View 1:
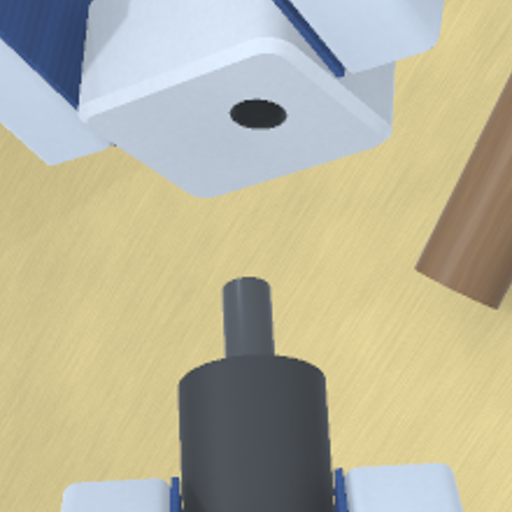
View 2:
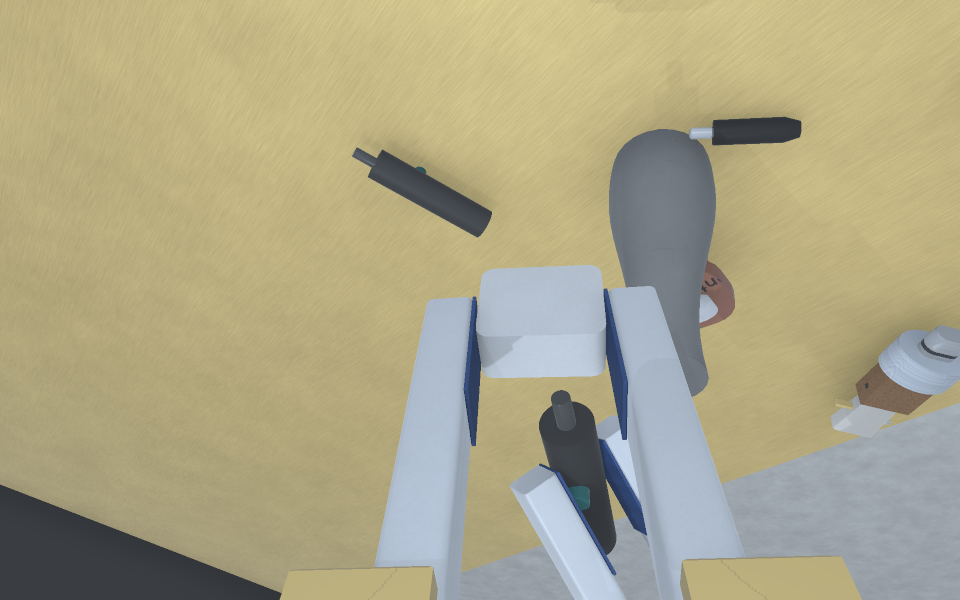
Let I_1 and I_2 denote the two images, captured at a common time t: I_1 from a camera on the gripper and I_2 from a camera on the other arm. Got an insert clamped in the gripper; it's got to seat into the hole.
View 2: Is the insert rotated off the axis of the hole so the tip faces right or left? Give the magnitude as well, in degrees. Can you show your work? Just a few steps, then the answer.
Tip at (560, 397)
50 mm back along its center line: (582, 490)
If it were straight, that would be at (565, 495)
The difference has a component of 17.2 px right
At about 2.98 px/mm, that's 17.2 / 2.98 = 5.8 mm
Its rear end leans asin(5.8 / 50) = 7° that way, so its tip points left
So: Left, 7°
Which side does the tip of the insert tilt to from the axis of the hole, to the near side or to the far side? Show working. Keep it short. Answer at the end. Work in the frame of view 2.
Tip at (560, 397)
50 mm back along its center line: (582, 490)
If it were straight, that would be at (565, 495)
The difference has a component of 4.6 px to the far side
At about 2.57 px/mm, that's 4.6 / 2.57 = 1.8 mm
Its rear end leans asin(1.8 / 50) = 2° that way, so its tip points to the near side
So: Near side
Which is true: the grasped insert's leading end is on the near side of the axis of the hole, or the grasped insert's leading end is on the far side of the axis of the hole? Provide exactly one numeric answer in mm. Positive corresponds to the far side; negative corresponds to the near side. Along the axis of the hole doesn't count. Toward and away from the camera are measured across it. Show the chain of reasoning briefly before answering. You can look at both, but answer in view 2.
View 2: tip at (560, 397), hole at (562, 347)
View 1: tip at (246, 287), hole at (258, 114)
Let g be the gap along the axis, d the offset away from view 2's camera, and s the offset to the right in view 2
s ≈ -1.1 mm
In view 2 it looks 14.4 mm out along the axis: 0.71 g - 0.7 d = 14.4
In view 1 it looks 19.8 mm out along the axis: 0.86 g + 0.4 d - 0.31 s = 19.8
Solving: g = 21.9 mm, d = 1.6 mm
So: +1.6
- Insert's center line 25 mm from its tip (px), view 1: (257, 488)
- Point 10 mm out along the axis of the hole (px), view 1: (252, 189)
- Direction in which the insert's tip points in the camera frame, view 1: [-0.03, -0.95, 0.32]
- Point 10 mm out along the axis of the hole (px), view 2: (563, 373)
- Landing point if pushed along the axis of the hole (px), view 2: (557, 343)
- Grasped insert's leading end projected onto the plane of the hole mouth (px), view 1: (258, 123)
